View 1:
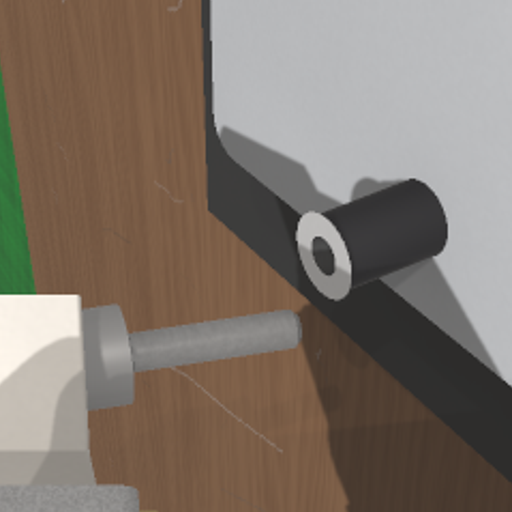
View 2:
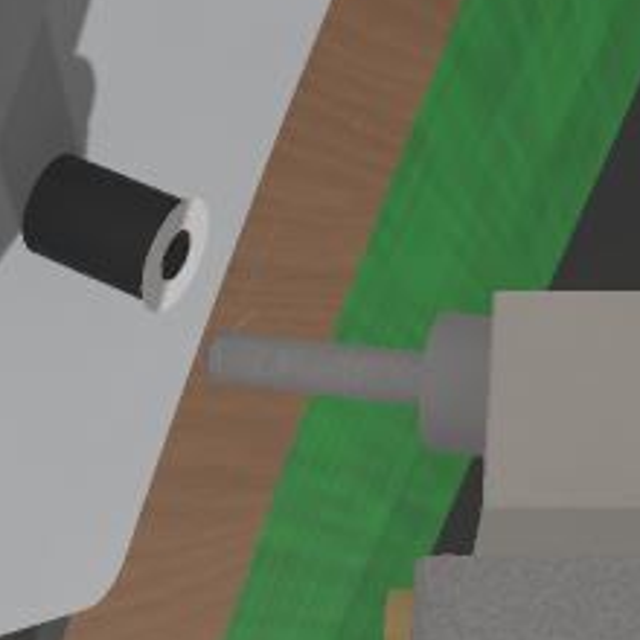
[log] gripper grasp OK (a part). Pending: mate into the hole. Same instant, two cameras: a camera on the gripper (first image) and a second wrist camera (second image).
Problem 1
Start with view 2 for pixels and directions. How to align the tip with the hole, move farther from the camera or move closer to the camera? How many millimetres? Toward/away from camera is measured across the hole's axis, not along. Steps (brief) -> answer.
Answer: View 2: tip at (210, 355), hole at (175, 255)
View 1: tip at (297, 327), hole at (323, 256)
Let g be the gap along the axis, d the offset away from view 2's camera, and s the offset downward in view 2
s ≈ 6.1 mm
In view 2 it looks 5.5 mm out along the axis: 0.91 g + 0.42 d - 0.01 s = 5.5
In view 1 it looks 4.9 mm out along the axis: 0.88 g - 0.36 d - 0.3 s = 4.9
Solving: g = 6.9 mm, d = -1.8 mm
Answer: 1.8 mm farther

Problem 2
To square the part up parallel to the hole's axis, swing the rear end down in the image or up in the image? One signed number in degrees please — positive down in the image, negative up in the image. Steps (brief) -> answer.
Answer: Tip at (210, 355)
20 mm back along its center line: (463, 383)
If it were straight, that would be at (442, 456)
The difference has a component of 75.0 px up in the image
At about 13.58 px/mm, that's 75.0 / 13.58 = 5.5 mm
Its rear end leans asin(5.5 / 20) = 16° that way, so its tip points down in the image
Answer: +16

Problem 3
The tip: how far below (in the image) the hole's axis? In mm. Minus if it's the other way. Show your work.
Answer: Tip at (210, 355), hole at (175, 255)
Gap along the axis ≈ 6.9 mm
Pushed straight in, it lands at (136, 322)
Its miss has a component of 77.5 px down in the image
Scale that way ≈ 12.77 px/mm
Offset = 77.5 / 12.77 = 6.1 mm
Answer: +6.1

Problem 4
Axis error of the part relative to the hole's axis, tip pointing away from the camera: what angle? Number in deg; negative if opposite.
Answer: -1
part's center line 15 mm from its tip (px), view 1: (152, 349)
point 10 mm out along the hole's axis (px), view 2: (283, 300)
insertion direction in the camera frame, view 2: [-0.92, -0.38, 0.13]
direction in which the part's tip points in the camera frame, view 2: [-0.99, -0.11, 0.10]
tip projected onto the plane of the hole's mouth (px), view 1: (355, 304)

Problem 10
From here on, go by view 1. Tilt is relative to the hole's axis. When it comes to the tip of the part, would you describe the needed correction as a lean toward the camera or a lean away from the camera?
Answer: Away

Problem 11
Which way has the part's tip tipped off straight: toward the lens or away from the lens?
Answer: Toward the lens, by 10°.

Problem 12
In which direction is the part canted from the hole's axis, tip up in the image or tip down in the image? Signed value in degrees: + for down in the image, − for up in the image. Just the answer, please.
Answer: +13

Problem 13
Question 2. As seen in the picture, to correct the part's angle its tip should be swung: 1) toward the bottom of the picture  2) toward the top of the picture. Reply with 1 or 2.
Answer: 2
